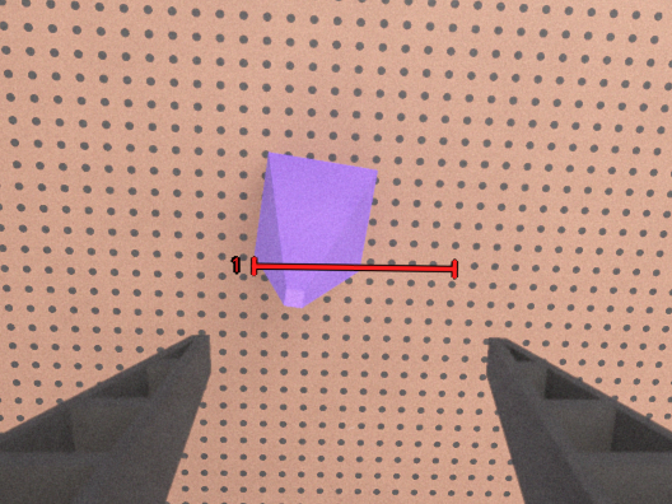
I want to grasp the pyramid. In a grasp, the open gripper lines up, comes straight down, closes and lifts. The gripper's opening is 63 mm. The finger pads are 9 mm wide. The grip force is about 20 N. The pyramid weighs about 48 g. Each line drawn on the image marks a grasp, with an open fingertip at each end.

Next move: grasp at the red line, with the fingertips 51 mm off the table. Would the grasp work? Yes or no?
Yes
